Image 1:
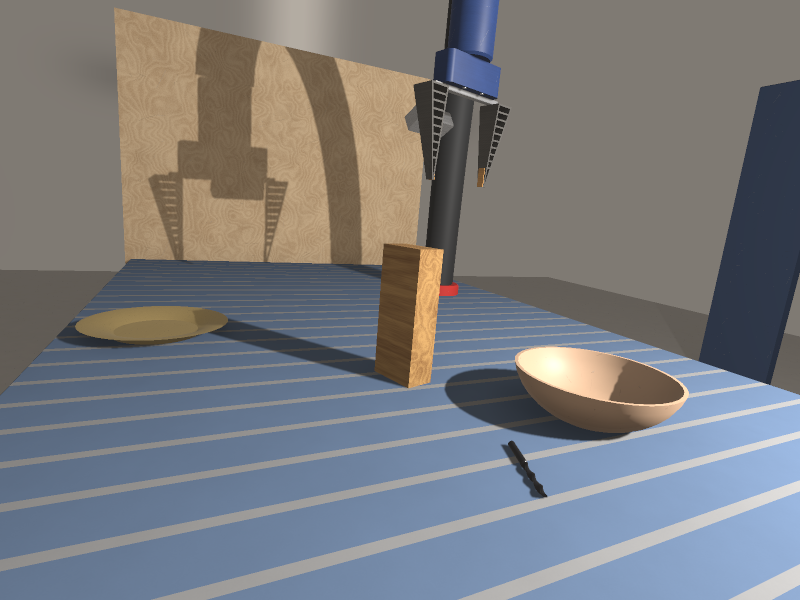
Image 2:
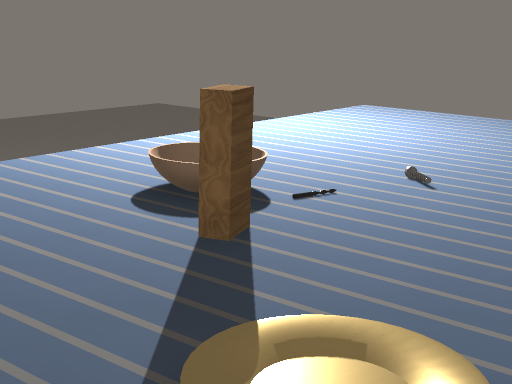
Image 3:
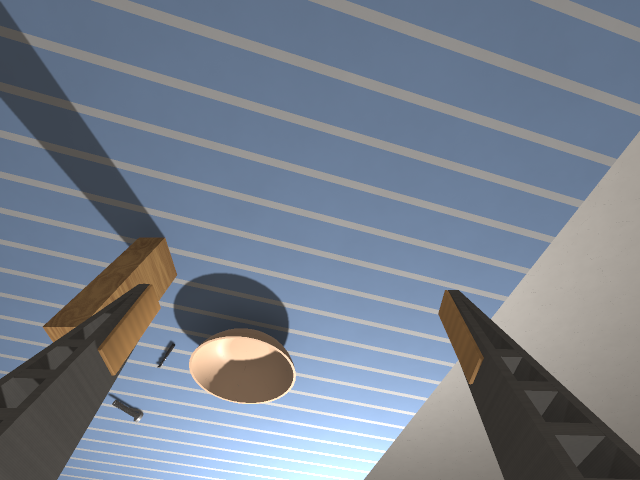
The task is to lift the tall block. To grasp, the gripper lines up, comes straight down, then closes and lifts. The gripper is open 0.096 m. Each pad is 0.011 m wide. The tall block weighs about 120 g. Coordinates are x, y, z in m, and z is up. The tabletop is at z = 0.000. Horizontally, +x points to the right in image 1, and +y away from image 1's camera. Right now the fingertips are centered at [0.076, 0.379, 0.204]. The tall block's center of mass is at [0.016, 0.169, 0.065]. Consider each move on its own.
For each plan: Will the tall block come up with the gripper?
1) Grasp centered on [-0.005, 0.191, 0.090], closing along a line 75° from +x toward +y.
No.
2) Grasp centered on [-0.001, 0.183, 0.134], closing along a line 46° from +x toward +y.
No.
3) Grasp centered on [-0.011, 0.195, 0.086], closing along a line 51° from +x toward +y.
No.
